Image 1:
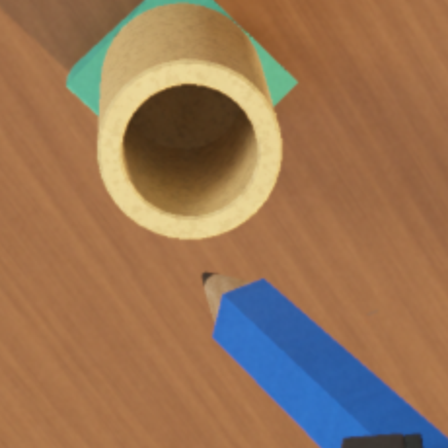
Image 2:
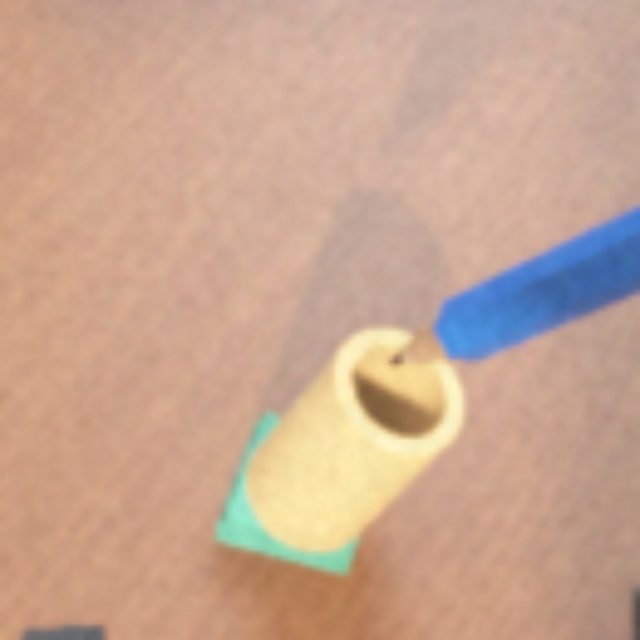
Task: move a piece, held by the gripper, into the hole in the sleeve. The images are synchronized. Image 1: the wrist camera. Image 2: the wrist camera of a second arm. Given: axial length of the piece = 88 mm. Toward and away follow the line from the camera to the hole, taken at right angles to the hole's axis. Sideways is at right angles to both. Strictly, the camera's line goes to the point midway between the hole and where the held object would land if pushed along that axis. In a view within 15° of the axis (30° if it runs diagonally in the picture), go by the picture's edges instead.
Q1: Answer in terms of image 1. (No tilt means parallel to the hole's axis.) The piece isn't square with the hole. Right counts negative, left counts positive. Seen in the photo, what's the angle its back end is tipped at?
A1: -15°

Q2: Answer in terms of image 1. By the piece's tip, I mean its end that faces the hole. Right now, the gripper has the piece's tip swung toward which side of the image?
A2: Left

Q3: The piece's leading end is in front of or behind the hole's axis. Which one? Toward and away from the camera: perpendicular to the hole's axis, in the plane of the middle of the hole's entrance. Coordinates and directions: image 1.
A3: behind

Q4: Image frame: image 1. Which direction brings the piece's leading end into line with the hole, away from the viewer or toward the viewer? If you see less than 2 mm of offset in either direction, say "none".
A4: toward

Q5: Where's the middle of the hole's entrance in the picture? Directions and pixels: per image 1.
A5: [190, 151]

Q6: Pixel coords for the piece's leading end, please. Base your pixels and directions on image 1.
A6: [205, 275]

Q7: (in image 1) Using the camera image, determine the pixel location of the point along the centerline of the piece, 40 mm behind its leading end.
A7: [335, 397]

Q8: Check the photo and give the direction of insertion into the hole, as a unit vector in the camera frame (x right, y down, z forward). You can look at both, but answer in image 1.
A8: [-0.10, -0.38, 0.92]

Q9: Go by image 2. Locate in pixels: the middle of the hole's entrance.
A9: [400, 390]

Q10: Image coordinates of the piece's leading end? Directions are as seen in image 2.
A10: [391, 362]

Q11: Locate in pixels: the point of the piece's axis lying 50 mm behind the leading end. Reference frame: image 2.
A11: [629, 254]

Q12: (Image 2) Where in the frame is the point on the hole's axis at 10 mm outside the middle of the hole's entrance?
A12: [432, 356]

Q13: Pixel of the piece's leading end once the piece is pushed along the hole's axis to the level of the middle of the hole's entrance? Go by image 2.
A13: [348, 411]

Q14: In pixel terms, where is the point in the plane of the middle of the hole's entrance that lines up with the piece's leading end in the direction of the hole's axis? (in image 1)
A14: [201, 237]
